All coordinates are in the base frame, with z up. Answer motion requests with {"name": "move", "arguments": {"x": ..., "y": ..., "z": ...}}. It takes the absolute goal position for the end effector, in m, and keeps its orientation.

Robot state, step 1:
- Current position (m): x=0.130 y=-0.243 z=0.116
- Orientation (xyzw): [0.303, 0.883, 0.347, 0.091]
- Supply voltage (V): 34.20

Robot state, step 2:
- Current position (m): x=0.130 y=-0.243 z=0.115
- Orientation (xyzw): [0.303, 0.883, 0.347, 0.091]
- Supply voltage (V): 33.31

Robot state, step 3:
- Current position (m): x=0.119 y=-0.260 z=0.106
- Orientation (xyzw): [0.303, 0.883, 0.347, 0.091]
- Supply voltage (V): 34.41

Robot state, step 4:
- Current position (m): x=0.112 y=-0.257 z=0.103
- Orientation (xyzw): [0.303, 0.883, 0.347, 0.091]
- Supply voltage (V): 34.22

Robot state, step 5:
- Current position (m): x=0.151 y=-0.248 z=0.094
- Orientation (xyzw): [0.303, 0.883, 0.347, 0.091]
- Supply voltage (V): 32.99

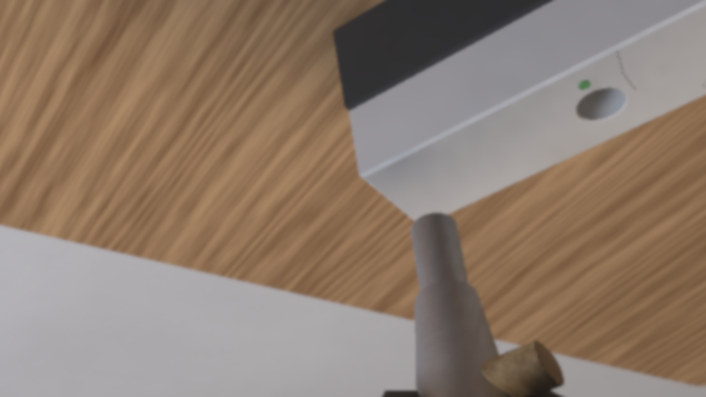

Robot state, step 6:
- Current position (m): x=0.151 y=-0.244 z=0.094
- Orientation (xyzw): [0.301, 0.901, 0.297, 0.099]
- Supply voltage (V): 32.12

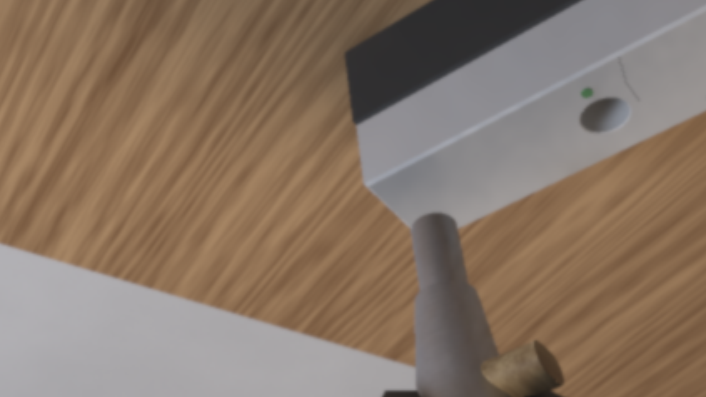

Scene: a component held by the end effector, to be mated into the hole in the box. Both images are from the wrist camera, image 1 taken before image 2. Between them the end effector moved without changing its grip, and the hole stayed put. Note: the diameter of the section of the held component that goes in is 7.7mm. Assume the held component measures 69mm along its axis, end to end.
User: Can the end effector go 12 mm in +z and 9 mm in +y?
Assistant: {"name": "move", "arguments": {"x": 0.151, "y": -0.235, "z": 0.106}}
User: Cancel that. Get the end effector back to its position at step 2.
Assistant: {"name": "move", "arguments": {"x": 0.130, "y": -0.243, "z": 0.115}}
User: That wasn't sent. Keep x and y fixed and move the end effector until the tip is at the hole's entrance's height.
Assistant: {"name": "move", "arguments": {"x": 0.151, "y": -0.244, "z": 0.075}}
